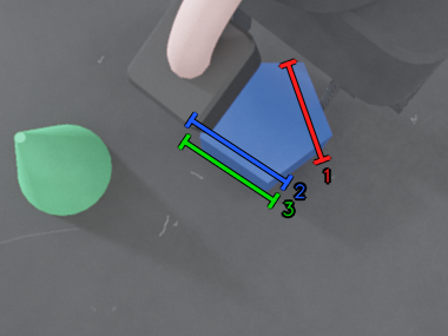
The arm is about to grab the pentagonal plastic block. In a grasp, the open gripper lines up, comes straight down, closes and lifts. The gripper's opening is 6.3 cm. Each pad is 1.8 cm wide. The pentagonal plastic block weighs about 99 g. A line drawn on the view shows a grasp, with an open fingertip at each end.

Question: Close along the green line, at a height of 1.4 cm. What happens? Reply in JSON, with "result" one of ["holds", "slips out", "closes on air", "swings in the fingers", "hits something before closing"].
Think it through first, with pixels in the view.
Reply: Open fingertips: (184, 141) and (273, 200)
Way in: clear.
The fingers overlap it by 1.6 cm from their tips.
Width at the pads: 4.7 cm
Once gripped, the pads press on it about 20° from head-on.
Weight: about 99 g
Center of mass: (263, 124), 3.0 cm horizontally from the middle of where it's gripped
The pads can hold that.
Answer: {"result": "holds"}
